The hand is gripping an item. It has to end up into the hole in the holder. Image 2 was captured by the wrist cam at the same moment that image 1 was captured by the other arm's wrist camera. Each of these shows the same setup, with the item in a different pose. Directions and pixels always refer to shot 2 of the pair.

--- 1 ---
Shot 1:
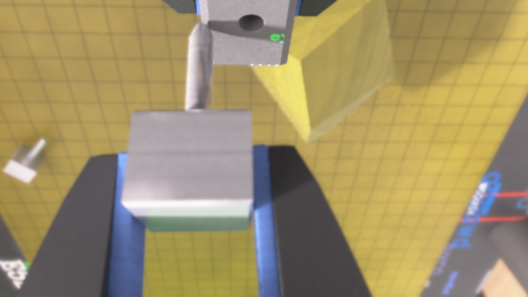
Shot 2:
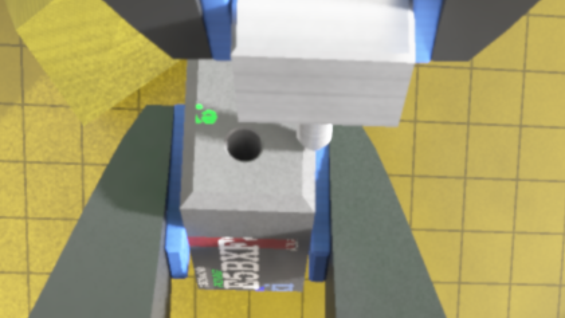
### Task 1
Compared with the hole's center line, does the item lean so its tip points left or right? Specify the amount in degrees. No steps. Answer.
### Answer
2° right
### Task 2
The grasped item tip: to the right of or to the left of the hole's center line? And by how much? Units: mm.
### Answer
9 mm right
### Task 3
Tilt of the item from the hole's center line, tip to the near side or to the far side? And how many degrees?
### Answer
1° to the far side
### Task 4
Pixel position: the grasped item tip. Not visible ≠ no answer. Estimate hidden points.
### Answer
x=313, y=142
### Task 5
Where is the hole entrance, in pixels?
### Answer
x=244, y=144

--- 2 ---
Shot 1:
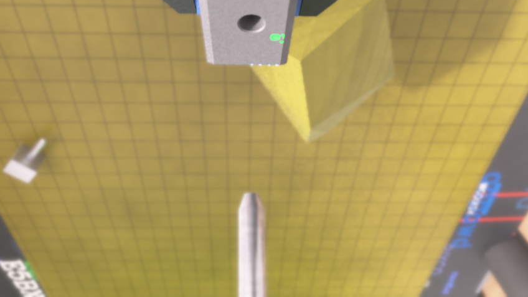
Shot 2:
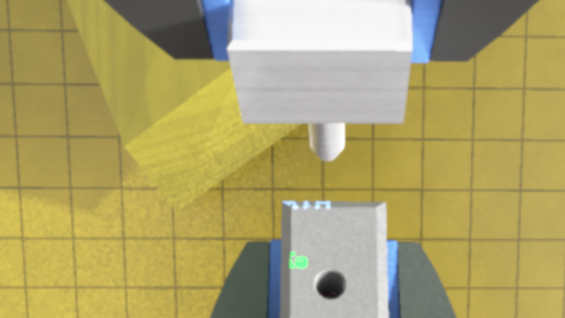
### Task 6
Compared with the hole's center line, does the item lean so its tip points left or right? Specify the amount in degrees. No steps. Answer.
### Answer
1° right
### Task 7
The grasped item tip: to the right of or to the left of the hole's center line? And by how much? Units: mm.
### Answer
1 mm left
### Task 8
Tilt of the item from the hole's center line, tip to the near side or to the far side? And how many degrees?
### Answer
2° to the near side
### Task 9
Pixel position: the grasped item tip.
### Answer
x=327, y=152
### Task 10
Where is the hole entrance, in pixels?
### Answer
x=330, y=284

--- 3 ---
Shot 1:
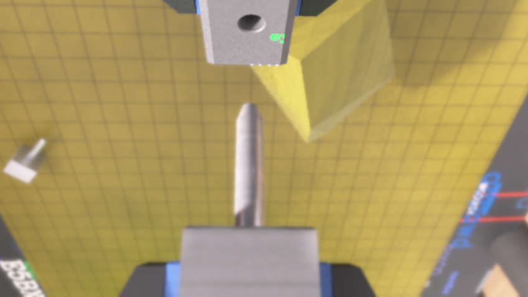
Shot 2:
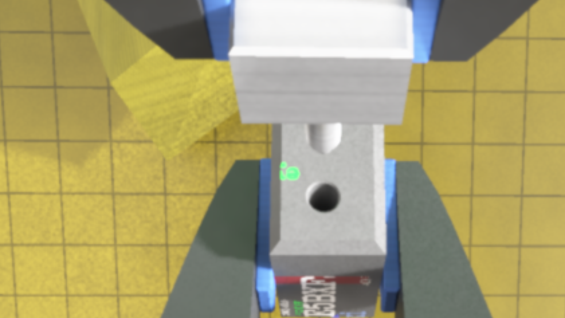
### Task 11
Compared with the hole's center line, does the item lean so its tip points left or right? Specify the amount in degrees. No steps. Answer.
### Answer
0°
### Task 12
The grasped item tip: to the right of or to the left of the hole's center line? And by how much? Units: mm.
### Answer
0 mm
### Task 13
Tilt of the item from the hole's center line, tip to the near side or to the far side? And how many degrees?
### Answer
0°
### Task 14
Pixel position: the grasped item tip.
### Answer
x=322, y=145
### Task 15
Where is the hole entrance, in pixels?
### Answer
x=323, y=196

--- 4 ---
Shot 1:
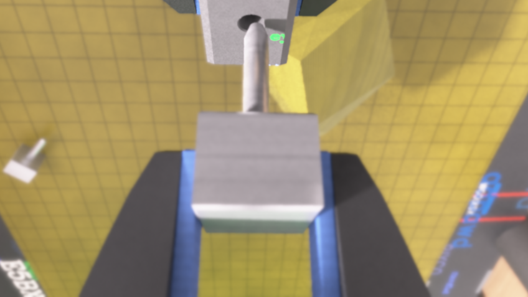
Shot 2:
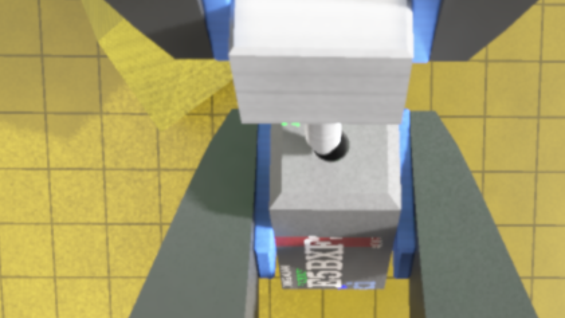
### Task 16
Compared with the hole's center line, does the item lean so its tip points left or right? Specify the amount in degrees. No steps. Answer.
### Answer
0°
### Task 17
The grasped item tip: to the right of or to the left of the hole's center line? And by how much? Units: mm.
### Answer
1 mm left
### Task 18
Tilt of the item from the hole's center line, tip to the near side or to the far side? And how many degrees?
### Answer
0°
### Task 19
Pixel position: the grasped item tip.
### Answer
x=322, y=145
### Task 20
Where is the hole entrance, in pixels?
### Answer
x=330, y=144

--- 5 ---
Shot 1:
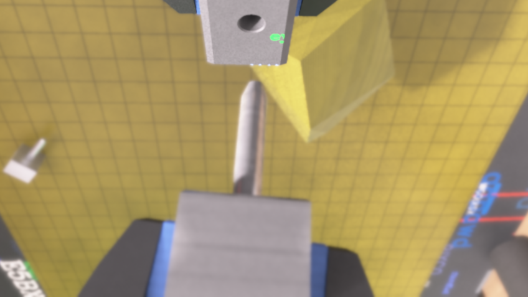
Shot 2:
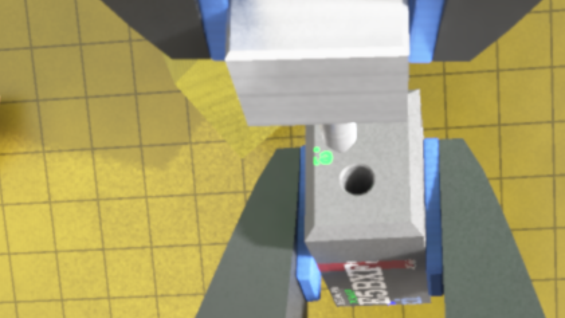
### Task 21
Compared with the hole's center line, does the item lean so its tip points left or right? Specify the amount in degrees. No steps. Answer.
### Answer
4° left
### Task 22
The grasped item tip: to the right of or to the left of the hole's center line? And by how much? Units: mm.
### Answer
1 mm left
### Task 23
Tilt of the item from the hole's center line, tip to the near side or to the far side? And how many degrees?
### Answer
1° to the far side
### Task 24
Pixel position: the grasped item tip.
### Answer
x=340, y=143
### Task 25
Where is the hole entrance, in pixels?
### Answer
x=357, y=179

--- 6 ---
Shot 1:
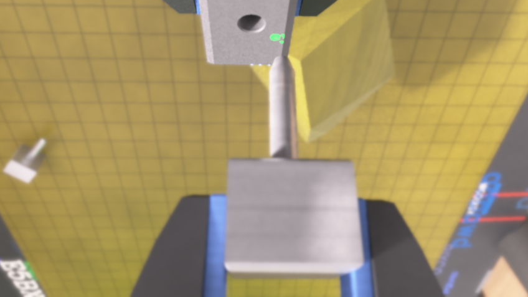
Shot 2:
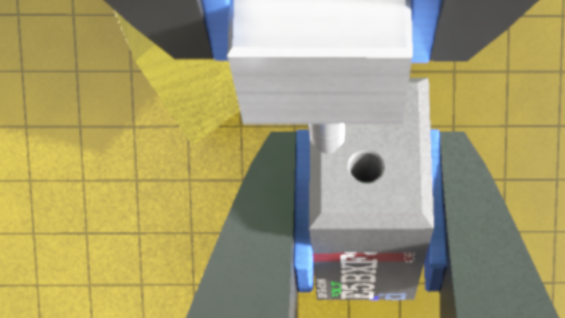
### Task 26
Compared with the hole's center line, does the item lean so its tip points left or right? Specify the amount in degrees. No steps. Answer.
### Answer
0°
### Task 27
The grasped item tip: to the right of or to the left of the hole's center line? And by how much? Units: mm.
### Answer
5 mm left
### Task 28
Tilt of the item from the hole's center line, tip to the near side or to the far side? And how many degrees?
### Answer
0°
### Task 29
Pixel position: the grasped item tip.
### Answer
x=327, y=145
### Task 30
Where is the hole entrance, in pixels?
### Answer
x=366, y=166
